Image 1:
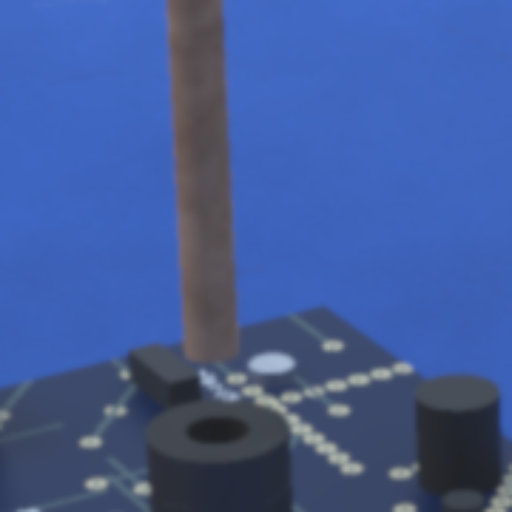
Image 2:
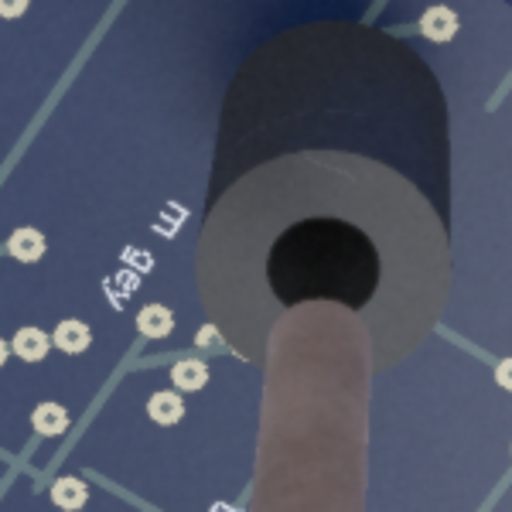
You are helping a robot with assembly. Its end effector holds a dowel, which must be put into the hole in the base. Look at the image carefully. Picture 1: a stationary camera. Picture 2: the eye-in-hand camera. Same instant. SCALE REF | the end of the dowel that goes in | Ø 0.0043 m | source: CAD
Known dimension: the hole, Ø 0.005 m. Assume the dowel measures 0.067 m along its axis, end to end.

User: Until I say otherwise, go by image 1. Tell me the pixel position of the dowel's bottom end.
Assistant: [211, 351]
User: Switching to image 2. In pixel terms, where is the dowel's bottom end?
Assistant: [319, 346]
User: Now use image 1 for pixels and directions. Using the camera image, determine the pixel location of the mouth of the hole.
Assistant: [217, 430]
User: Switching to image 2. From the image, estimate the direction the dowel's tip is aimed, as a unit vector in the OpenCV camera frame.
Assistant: [0.00, -0.24, 0.97]
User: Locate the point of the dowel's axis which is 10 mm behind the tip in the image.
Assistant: [310, 475]
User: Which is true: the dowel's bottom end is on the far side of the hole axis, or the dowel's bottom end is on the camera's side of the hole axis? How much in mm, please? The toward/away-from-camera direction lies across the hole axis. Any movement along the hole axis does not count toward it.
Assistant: Far side, 0.1 mm
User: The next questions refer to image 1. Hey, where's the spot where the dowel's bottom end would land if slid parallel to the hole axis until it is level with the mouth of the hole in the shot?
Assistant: [215, 430]
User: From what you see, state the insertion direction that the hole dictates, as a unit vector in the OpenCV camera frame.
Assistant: [0.04, 0.95, 0.31]
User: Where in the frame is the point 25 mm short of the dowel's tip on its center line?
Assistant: [197, 48]
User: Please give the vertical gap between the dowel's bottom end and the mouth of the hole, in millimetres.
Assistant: 6.7 mm
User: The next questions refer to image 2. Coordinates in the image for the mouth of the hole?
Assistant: [323, 268]
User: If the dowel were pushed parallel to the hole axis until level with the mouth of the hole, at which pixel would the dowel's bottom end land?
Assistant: [325, 271]
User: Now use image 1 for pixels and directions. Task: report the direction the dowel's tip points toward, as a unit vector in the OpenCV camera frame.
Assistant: [0.04, 0.95, 0.32]
